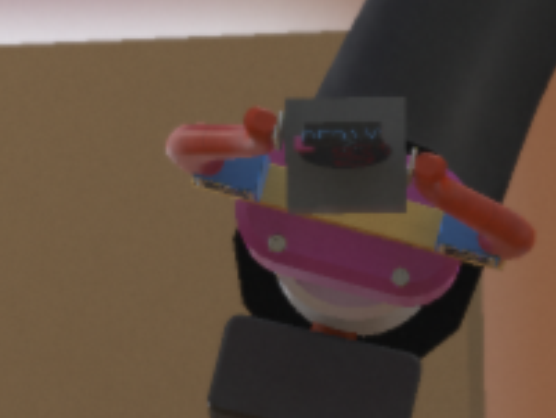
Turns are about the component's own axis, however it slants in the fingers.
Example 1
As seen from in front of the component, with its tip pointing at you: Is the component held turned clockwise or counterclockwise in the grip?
counterclockwise
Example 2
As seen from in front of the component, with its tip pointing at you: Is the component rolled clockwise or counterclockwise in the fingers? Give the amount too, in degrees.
16 degrees counterclockwise
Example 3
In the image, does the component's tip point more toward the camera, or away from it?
toward
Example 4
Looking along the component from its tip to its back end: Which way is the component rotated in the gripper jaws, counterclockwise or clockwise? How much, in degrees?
16 degrees counterclockwise
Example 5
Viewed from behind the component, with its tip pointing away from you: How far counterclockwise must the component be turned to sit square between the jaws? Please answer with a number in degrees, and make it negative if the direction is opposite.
16
